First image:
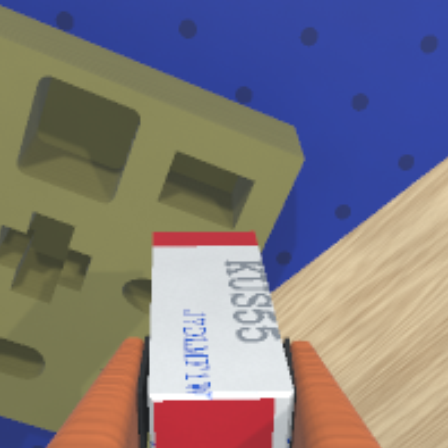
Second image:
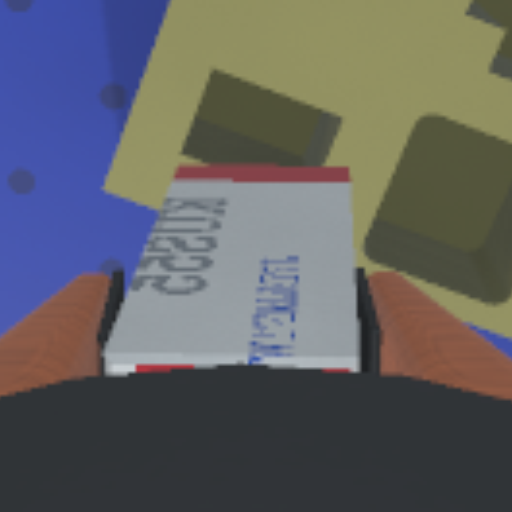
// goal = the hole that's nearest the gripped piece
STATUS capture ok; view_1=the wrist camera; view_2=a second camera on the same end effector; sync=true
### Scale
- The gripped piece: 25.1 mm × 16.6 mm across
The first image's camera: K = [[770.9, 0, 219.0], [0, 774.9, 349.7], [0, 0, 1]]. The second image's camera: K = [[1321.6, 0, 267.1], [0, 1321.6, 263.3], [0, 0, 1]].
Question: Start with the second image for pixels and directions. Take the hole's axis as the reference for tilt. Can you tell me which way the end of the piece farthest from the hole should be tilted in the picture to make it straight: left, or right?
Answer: Right
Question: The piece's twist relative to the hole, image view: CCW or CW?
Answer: CCW
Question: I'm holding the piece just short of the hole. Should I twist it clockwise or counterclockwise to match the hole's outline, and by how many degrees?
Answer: Clockwise, 21 degrees.
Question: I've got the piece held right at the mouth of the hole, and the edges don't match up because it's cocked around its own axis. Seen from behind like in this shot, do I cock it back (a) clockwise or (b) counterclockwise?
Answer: a
